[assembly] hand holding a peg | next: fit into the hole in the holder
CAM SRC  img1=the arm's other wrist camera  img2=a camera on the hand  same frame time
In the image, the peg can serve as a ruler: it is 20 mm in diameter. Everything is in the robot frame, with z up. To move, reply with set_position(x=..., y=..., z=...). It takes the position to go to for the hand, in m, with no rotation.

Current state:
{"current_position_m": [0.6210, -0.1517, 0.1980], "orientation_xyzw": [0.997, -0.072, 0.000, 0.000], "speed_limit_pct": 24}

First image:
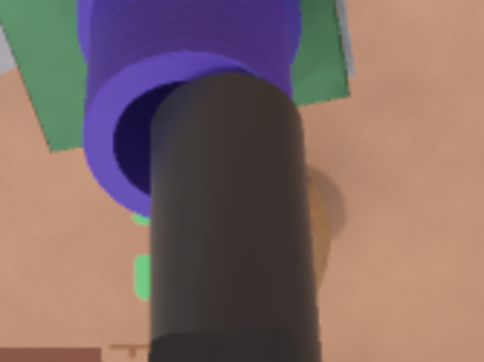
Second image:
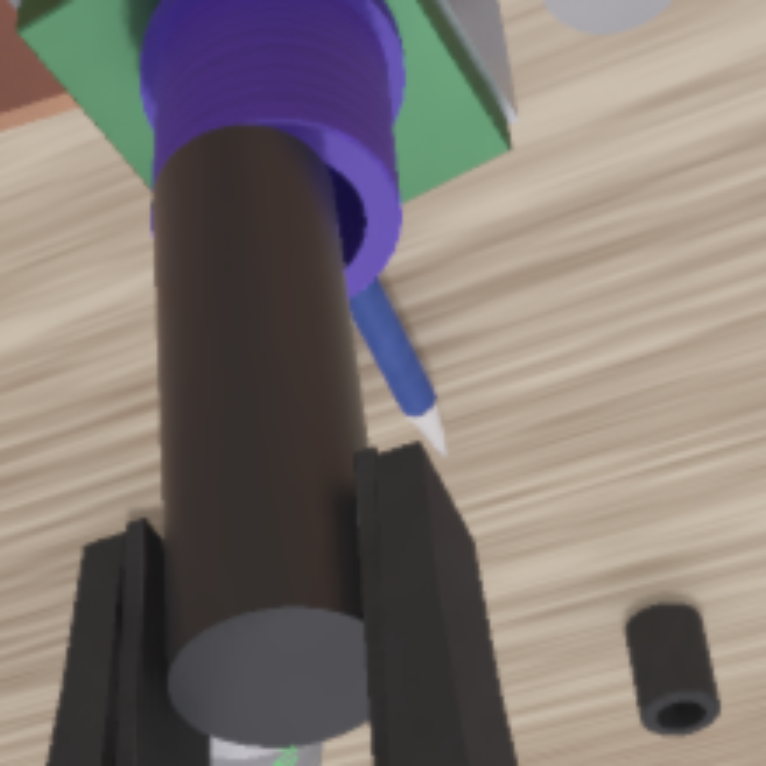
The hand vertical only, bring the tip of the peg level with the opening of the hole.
set_position(x=0.6210, y=-0.1517, z=0.1973)
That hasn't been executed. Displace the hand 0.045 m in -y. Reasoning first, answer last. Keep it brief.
Now at [0.6210, -0.1517, 0.1980]
Move by [0.0000, -0.0450, 0.0000]
x: 0.6210 + 0.0000 = 0.6210
y: -0.1517 - 0.0450 = -0.1967
z: 0.1980 + 0.0000 = 0.1980
Answer: set_position(x=0.6210, y=-0.1967, z=0.1980)
